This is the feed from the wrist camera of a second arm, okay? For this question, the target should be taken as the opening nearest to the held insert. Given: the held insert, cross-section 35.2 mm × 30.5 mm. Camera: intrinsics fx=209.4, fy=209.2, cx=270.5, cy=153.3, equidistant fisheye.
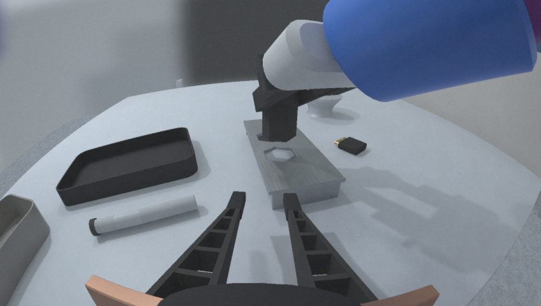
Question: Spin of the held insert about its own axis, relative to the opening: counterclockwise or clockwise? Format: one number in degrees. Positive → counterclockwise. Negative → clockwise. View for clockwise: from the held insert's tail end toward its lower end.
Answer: 11

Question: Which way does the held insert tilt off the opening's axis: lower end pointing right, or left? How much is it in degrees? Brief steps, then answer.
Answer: Lower end at (279, 135)
30 mm back along its center line: (279, 108)
If it were straight, that would be at (279, 107)
The difference has a component of 0.7 px right
At about 1.02 px/mm, that's 0.7 / 1.02 = 0.7 mm
Its tail end leans asin(0.7 / 30) = 1° that way, so its lower end points left
Answer: 1 degree left

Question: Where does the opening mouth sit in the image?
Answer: (280, 153)

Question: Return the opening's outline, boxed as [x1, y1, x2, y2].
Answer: [264, 146, 296, 161]

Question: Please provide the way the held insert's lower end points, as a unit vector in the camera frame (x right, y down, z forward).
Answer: [-0.01, 0.87, 0.49]

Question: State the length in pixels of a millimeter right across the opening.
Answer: 0.9

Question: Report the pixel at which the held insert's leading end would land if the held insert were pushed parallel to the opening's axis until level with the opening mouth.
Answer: (278, 153)
